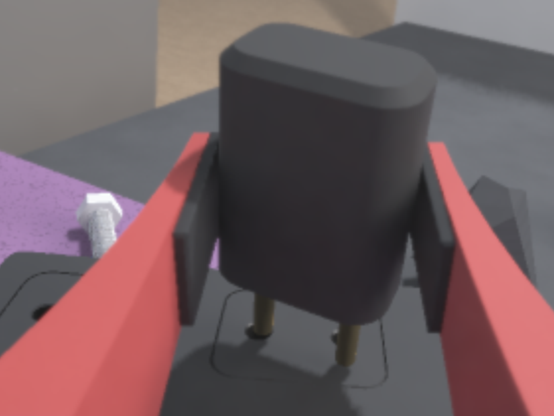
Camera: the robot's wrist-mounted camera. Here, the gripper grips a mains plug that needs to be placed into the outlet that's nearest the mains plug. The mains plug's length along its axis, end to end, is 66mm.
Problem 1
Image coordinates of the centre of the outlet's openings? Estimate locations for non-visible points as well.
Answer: (301, 334)
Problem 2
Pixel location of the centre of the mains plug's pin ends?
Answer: (303, 344)
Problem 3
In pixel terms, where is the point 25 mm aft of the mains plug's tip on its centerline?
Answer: (311, 251)
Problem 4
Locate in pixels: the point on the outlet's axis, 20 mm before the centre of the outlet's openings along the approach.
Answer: (311, 257)
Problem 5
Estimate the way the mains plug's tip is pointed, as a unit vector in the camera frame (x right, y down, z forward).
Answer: [-0.10, 0.87, 0.48]
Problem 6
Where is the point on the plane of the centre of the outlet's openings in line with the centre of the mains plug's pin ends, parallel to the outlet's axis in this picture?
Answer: (302, 352)
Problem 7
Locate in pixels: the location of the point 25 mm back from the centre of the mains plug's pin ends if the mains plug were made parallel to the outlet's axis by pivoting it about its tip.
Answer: (316, 242)
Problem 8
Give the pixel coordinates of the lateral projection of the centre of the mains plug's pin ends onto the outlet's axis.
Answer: (302, 327)
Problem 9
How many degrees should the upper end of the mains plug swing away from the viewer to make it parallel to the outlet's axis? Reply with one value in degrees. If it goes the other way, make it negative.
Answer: 7
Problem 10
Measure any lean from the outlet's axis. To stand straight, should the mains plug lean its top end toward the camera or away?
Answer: away
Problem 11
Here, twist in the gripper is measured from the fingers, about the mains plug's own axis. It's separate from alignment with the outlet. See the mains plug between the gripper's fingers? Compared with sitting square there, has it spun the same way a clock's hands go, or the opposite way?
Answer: It has spun the same way as a clock's hands, by 22°.
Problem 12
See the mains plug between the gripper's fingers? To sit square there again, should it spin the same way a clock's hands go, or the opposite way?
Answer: It should spin the opposite way to a clock's hands, by 22°.
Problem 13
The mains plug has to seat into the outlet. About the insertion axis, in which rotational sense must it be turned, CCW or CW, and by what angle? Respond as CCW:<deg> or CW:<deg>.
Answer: CCW:22
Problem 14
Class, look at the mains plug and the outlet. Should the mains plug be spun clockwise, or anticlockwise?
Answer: anticlockwise
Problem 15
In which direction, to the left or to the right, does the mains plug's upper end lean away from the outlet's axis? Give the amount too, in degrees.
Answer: 1° left
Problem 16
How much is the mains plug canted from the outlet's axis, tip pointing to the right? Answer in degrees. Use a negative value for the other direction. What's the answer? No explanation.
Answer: 1
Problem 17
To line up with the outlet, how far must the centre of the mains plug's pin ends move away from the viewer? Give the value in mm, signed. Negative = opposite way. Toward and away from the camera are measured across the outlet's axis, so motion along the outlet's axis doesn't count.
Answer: 6
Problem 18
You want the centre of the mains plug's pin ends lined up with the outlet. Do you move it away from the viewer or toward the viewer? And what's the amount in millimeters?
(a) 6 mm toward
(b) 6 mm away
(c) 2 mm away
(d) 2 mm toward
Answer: b
